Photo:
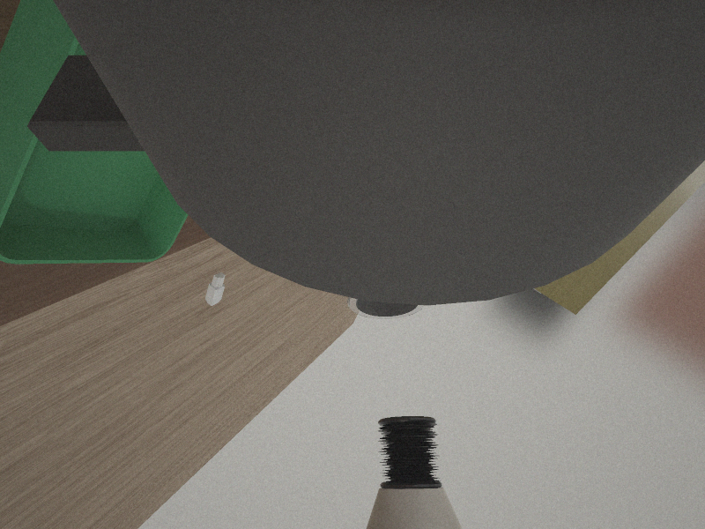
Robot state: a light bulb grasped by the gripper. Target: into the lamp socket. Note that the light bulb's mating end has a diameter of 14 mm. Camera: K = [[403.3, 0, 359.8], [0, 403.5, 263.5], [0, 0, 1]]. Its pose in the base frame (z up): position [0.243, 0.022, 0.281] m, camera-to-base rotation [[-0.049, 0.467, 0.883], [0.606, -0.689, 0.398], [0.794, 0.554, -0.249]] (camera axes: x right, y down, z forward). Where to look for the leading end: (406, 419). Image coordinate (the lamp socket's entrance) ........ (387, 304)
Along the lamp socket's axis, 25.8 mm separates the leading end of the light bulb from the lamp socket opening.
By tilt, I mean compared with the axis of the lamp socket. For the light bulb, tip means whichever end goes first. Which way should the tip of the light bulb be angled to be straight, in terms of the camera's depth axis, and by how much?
Away from the camera, 4°

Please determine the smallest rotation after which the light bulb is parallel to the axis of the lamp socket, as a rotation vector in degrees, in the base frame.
[0, -2, -3]

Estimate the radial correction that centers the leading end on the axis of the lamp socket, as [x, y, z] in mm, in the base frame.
[-8.3, -2.2, -3.7]

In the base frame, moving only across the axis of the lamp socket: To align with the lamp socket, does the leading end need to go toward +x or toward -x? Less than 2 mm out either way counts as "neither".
-x

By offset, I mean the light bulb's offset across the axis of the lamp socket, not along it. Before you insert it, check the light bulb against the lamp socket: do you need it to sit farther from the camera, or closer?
Closer

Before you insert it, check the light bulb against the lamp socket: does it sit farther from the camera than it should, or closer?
Farther

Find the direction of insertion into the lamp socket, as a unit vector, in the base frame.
[0.06, 0.79, -0.61]

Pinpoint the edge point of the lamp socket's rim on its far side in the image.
(388, 316)

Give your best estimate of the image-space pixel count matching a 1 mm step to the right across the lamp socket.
4.0

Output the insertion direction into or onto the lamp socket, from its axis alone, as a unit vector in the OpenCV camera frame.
[-0.01, -0.86, 0.52]

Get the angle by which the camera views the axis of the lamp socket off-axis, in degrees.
65°

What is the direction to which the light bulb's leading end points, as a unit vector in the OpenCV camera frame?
[-0.02, -0.89, 0.46]

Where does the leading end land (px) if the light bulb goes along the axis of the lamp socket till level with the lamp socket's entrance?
(399, 317)
